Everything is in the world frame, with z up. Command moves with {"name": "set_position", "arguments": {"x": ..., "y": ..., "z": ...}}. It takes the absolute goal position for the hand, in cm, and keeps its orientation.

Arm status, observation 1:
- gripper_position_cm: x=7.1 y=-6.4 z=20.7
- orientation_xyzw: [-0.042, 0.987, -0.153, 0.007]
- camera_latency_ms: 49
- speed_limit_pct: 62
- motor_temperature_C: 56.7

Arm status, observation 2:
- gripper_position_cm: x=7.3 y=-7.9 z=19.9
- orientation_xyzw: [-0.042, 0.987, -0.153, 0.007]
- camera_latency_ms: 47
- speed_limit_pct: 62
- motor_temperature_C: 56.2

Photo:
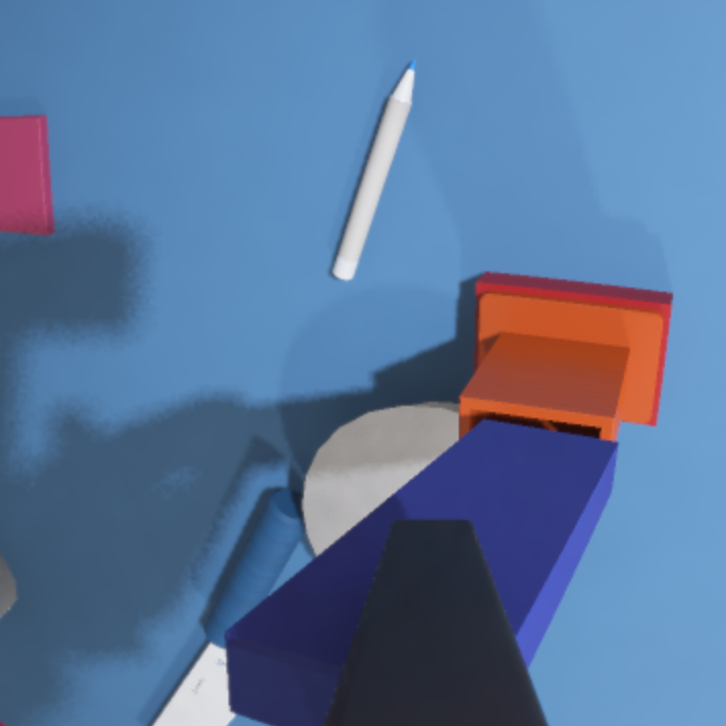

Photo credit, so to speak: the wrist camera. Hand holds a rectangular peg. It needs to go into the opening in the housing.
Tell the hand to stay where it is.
{"name": "set_position", "arguments": {"x": 7.3, "y": -7.9, "z": 19.9}}
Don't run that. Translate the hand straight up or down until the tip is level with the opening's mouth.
{"name": "set_position", "arguments": {"x": 7.3, "y": -7.9, "z": 18.8}}
